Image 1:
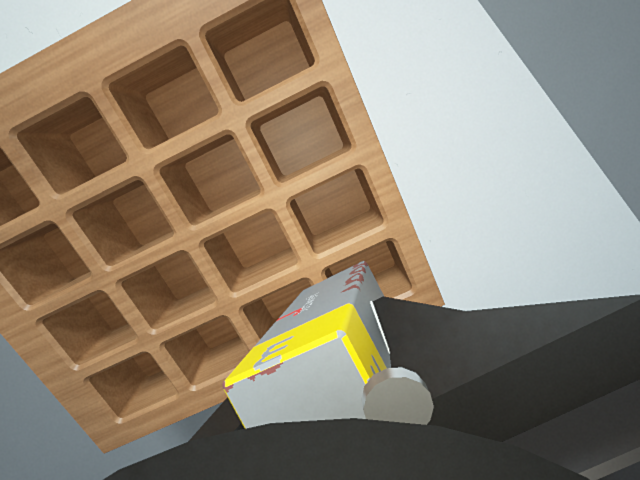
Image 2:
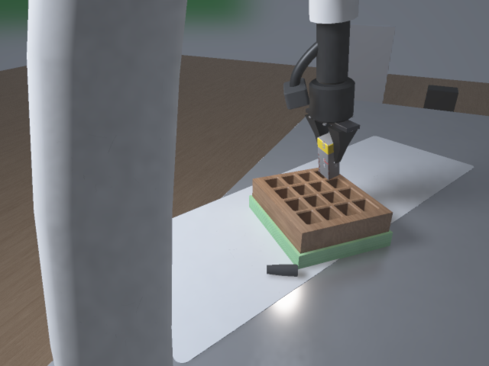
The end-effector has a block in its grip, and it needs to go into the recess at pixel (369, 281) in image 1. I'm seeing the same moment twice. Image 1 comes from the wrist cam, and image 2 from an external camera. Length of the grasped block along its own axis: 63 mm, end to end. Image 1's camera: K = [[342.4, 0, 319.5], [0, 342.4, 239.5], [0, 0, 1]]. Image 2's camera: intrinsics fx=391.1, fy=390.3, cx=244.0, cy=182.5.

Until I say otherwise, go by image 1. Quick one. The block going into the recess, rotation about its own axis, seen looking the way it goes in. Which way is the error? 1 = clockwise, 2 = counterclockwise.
2
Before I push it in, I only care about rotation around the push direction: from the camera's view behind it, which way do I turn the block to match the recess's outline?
Clockwise
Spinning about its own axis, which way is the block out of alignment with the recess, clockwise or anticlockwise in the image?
It's out anticlockwise.
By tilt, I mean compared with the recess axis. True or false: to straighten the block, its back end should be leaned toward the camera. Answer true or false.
false
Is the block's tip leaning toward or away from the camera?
It's leaning away from the camera.
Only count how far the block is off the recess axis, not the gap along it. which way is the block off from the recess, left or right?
left
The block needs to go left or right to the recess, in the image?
Right
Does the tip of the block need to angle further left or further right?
Further left
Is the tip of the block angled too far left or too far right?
Too far right
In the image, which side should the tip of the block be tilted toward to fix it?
Left
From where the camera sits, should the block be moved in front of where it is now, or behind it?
in front
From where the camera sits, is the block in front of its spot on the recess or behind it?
behind
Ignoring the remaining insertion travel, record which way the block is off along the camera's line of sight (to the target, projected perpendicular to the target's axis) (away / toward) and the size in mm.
Away, 1.9 mm
